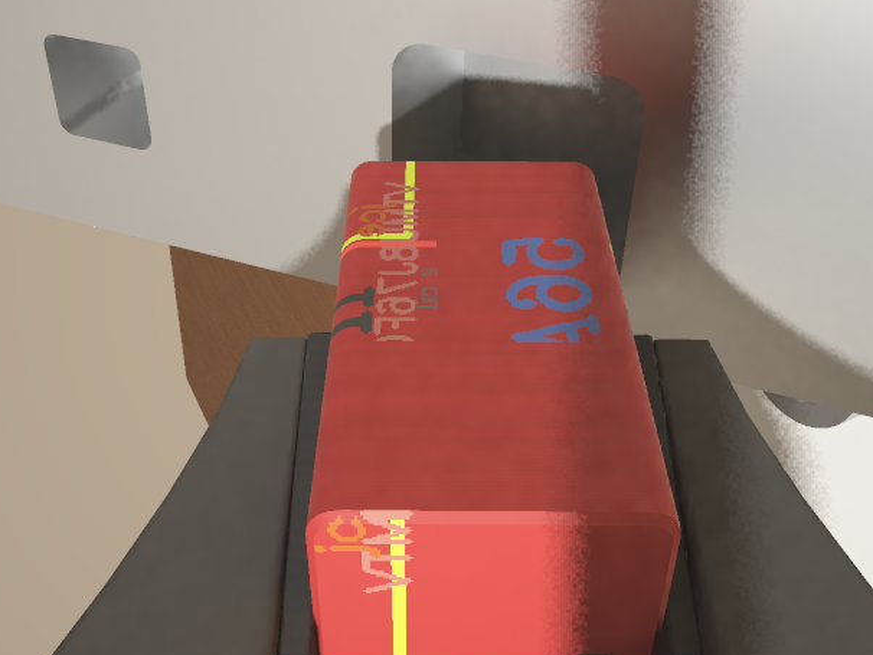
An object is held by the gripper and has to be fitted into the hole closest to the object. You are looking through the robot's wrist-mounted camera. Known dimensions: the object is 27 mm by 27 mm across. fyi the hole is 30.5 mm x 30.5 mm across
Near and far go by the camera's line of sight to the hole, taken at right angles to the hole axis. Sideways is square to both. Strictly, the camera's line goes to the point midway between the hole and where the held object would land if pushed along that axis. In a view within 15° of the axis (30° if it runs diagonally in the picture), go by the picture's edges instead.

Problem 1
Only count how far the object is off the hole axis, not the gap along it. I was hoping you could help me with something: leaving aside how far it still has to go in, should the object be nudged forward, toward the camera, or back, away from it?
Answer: forward
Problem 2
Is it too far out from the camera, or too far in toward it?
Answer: Too far out from the camera, 5.6 mm.
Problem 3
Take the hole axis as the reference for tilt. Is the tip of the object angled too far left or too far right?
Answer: Too far left
